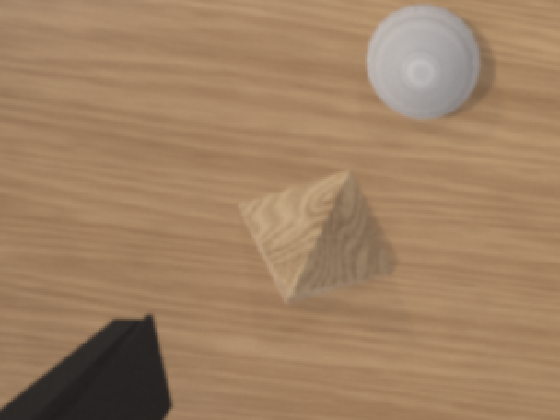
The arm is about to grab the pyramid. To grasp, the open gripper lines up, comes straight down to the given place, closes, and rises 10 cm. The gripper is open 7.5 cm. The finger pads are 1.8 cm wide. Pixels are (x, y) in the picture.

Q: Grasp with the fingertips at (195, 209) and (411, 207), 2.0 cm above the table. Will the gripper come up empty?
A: Yes
